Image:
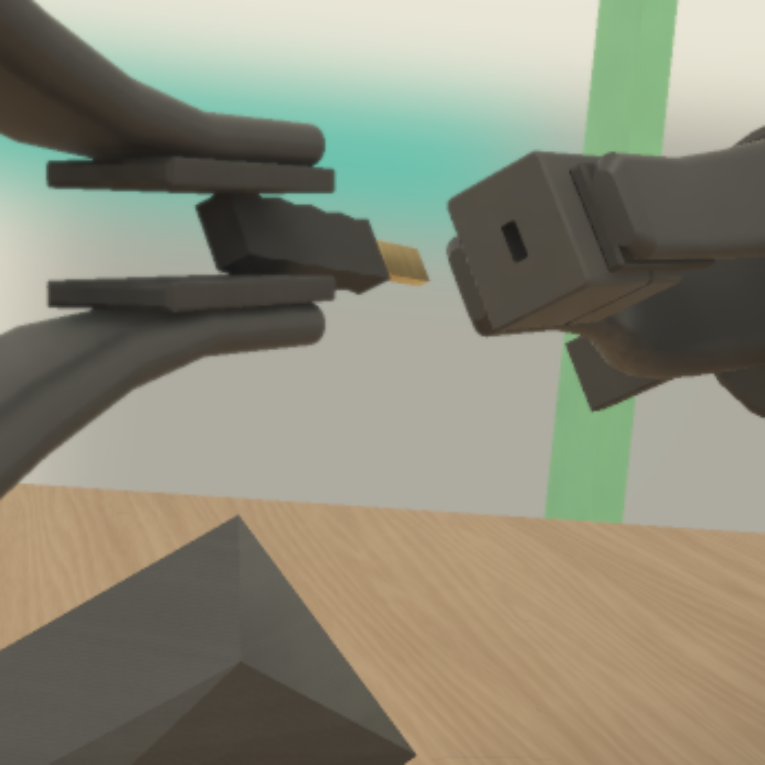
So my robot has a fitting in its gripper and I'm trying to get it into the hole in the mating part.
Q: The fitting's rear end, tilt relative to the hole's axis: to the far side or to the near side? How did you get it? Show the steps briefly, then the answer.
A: If it were straight, the fitting would be seen about 36° from end-on
It's seen about 25° from end-on
Its rear end leans 36 - 25 = 11° to the near side, so its leading end points to the far side
Answer: Near side
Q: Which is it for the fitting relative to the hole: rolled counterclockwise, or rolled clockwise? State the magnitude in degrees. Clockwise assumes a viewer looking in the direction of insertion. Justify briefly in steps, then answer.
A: Across its leading end, its midline runs from (411, 250) to (424, 284)
Matched to the hole, that would run from (412, 250) to (424, 284)
So it's rolled about 1° counterclockwise
Answer: Counterclockwise, 1 degree
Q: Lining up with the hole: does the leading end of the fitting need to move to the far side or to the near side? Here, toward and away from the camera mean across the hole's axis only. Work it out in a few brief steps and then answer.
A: Leading end at (418, 267), hole at (514, 241)
Gap along the axis ≈ 9.1 mm
Pushed straight in, it lands at (464, 266)
Its miss has a component of 50.6 px to the far side
Scale that way ≈ 7.38 px/mm
Offset = 50.6 / 7.38 = 6.9 mm
Answer: Near side
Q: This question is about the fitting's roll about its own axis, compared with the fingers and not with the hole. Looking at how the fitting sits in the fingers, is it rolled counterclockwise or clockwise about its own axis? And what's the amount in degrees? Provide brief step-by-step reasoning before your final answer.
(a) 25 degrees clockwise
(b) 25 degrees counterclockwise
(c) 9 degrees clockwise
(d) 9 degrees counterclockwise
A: Across its leading end, its midline runs from (411, 250) to (424, 284)
Square in the fingers, that would run from (419, 249) to (417, 285)
So it's rolled about 25° counterclockwise
Answer: b
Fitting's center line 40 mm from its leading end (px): (227, 230)
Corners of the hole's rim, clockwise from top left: (500, 226), (514, 219), (529, 256), (514, 264)
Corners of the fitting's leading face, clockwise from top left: (406, 253), (417, 248), (430, 281), (418, 287)
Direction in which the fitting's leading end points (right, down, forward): [0.43, 0.08, 0.90]
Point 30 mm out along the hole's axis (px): (350, 242)
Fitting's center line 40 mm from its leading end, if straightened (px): (159, 275)
